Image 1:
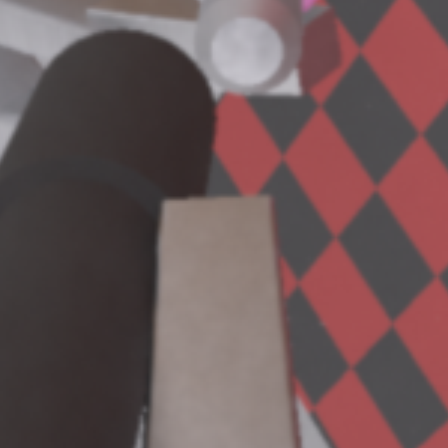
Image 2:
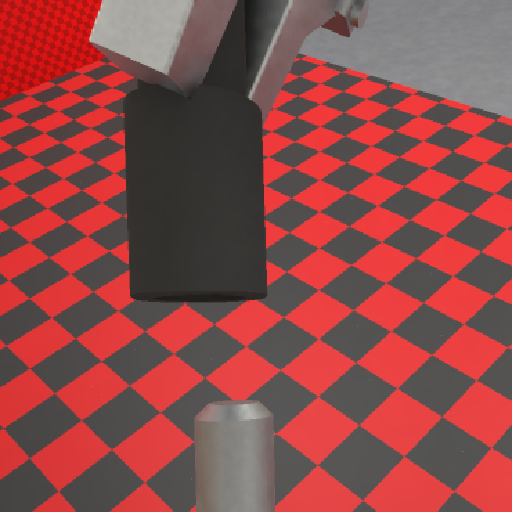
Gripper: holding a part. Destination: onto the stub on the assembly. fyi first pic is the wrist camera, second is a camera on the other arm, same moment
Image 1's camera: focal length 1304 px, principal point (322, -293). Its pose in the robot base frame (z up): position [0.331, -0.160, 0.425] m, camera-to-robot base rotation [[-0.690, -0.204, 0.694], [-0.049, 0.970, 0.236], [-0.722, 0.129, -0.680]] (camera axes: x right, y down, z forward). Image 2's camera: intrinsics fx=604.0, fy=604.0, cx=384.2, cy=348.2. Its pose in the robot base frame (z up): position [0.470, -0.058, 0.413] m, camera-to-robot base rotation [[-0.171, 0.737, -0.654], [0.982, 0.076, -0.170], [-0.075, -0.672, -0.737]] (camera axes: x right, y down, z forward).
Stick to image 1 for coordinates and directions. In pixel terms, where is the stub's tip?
(246, 51)

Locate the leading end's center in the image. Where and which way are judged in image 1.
(124, 116)

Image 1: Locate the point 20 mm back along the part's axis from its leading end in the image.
(86, 234)

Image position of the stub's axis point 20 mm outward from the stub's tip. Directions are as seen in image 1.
(235, 144)

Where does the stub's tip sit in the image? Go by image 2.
(233, 402)

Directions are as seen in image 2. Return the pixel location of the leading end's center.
(201, 298)

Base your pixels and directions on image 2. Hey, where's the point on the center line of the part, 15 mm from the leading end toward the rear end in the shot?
(197, 181)

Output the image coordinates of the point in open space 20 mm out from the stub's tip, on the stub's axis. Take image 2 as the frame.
(230, 265)

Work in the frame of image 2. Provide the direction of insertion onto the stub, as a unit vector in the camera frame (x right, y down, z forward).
[0.02, 1.00, 0.01]

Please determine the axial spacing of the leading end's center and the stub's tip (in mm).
15

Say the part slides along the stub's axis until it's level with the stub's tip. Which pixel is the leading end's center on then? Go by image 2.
(203, 411)

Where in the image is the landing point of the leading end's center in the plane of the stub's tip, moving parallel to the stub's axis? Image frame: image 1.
(144, 51)

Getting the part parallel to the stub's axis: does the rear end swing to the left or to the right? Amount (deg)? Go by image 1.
0.2° right

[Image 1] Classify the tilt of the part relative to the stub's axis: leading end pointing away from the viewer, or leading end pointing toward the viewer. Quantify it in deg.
0.4° away
